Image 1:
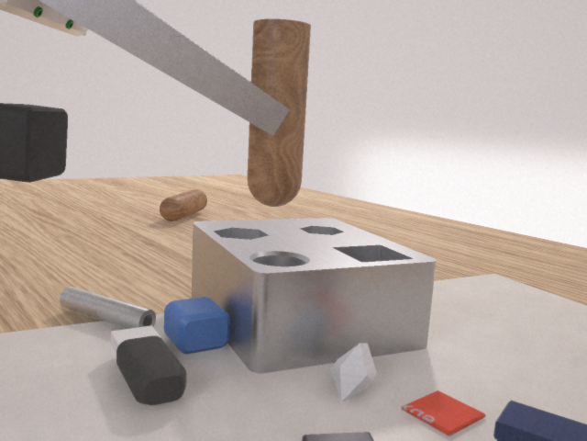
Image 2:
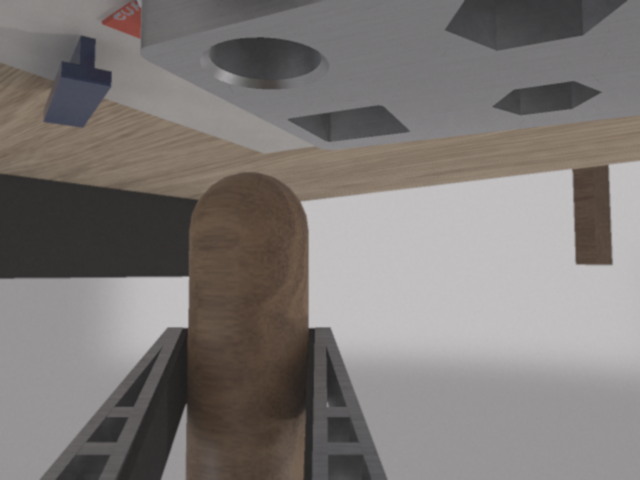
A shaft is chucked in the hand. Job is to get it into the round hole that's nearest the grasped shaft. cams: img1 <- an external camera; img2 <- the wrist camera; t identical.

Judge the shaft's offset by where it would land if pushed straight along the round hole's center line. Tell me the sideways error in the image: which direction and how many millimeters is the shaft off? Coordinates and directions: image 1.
Left, 4.8 mm
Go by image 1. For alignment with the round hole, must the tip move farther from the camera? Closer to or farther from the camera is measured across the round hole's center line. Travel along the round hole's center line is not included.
yes
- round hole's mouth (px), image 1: [279, 258]
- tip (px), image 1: [273, 205]
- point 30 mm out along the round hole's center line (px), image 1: [282, 201]
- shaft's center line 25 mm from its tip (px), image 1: [275, 156]
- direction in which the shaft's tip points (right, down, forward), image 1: [-0.06, 0.98, 0.19]
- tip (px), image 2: [250, 174]
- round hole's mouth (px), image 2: [265, 66]
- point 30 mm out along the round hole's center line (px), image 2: [264, 185]
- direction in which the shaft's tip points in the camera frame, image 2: [0.00, -1.00, 0.07]
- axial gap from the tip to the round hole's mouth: 28.1 mm
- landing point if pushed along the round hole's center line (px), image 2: [251, 58]
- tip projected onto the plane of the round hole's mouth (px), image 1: [270, 259]
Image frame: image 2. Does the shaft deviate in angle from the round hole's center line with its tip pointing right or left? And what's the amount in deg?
0°
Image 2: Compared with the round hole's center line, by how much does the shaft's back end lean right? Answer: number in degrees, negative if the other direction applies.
0
